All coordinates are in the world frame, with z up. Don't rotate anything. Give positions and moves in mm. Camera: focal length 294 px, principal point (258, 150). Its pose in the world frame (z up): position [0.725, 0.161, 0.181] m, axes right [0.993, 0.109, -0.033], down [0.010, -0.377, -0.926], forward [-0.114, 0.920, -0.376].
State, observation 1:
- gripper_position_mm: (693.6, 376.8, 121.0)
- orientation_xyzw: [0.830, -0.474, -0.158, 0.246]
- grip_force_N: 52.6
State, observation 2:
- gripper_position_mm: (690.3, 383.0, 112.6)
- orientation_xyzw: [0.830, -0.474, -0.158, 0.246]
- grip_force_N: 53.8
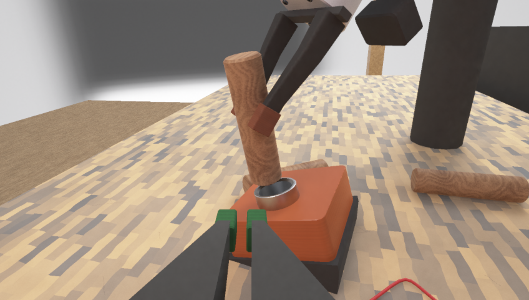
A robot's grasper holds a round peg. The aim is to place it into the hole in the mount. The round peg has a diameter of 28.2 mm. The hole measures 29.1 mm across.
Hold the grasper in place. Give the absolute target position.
(690.3, 383.0, 112.6)

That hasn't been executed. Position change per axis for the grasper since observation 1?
(-3.3, 6.2, -8.4)
